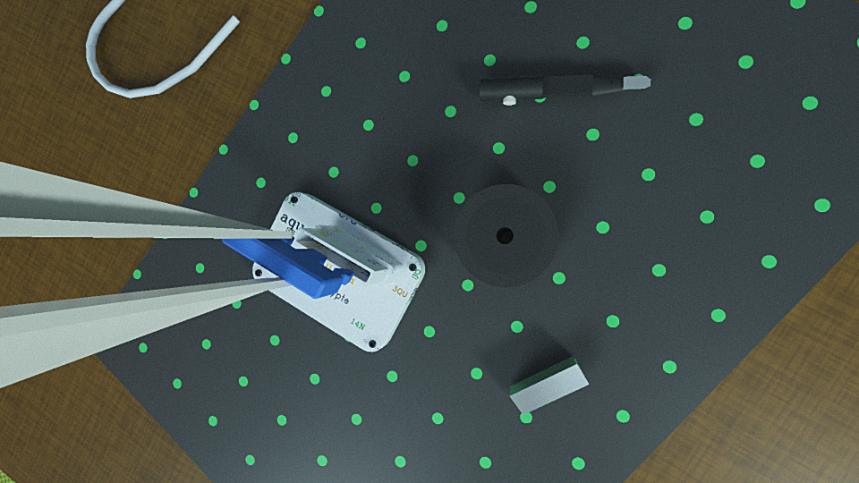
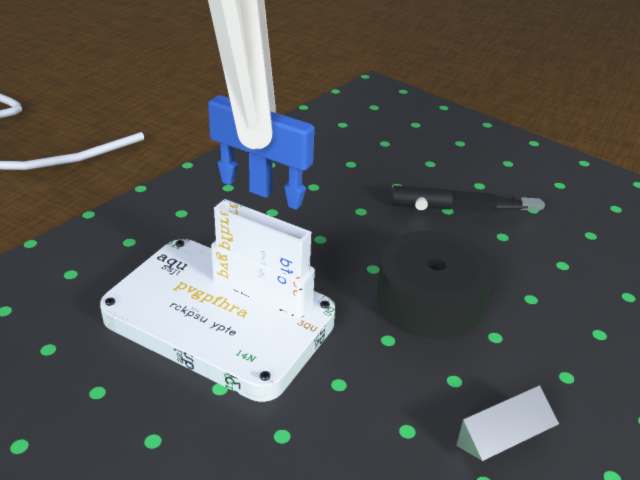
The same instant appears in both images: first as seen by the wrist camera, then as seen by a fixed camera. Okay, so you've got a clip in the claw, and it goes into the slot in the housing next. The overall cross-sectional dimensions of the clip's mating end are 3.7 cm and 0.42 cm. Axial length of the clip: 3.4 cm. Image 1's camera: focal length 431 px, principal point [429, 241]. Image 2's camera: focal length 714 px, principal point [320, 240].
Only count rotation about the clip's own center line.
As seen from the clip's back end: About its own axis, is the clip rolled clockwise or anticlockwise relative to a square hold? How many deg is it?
28° clockwise
